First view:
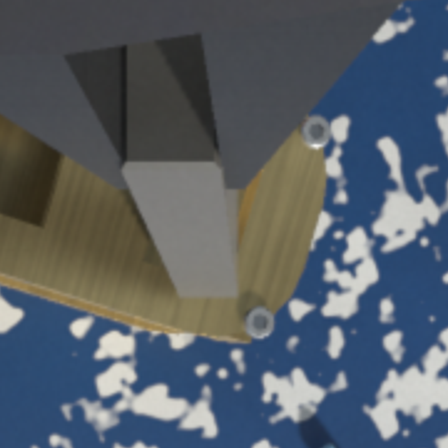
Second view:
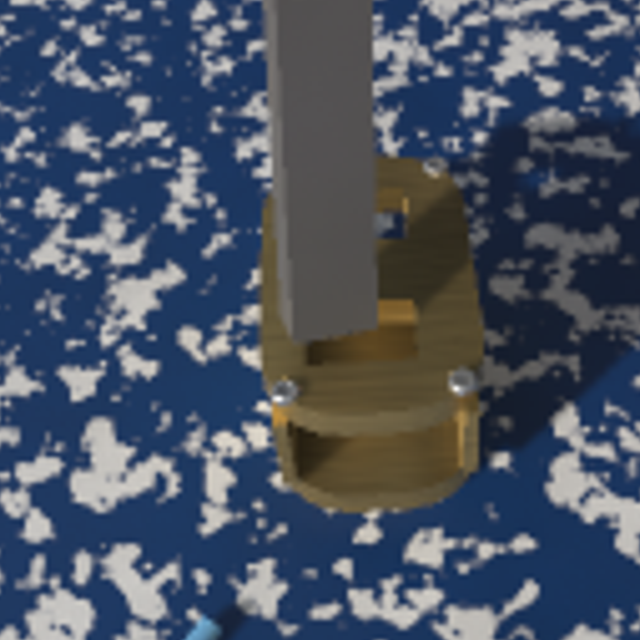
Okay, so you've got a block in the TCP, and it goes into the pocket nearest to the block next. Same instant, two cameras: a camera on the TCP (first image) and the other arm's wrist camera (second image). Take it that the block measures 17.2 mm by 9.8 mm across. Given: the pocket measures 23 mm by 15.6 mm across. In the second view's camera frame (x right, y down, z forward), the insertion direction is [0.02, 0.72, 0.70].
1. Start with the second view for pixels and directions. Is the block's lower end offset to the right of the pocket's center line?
no
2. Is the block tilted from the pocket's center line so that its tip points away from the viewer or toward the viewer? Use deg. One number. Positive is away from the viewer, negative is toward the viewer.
-18
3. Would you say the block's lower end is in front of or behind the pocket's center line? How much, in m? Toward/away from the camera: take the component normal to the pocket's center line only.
in front, 0.0013 m
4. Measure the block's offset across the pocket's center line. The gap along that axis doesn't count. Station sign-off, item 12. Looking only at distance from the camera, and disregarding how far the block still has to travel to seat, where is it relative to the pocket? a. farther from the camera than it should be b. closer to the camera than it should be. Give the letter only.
b
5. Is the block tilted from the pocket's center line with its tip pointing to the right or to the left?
left
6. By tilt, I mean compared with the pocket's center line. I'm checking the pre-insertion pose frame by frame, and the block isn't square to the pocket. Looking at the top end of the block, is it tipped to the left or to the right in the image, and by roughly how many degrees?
To the right, about 3°
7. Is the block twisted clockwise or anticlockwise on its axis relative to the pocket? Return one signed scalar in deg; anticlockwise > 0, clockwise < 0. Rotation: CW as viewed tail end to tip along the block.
16
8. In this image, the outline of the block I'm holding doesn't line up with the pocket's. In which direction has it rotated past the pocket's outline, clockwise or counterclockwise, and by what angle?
Counterclockwise, 16°.
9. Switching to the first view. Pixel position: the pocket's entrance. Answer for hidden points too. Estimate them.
(204, 211)
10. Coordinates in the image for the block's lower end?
(208, 246)
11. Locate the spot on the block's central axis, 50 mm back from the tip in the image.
(192, 174)
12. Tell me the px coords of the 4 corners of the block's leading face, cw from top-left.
(183, 199), (234, 199), (234, 293), (183, 293)
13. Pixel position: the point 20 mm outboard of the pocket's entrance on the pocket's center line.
(236, 201)
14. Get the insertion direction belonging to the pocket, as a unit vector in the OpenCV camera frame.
[-0.29, -0.12, 0.95]
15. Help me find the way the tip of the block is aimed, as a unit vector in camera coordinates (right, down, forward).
[0.00, 0.00, 1.00]
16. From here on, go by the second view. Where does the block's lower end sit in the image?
(329, 326)
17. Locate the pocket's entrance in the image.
(360, 331)
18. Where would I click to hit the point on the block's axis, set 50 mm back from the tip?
(319, 88)
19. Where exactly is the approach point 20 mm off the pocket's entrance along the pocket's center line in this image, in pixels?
(354, 264)
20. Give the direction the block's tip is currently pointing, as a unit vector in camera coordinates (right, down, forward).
[0.01, 0.90, 0.43]
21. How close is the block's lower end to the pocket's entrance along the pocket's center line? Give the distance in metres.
0.0041 m
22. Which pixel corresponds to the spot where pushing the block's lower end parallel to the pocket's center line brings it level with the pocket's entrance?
(330, 339)
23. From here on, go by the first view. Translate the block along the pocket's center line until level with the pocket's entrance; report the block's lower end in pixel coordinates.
(202, 248)
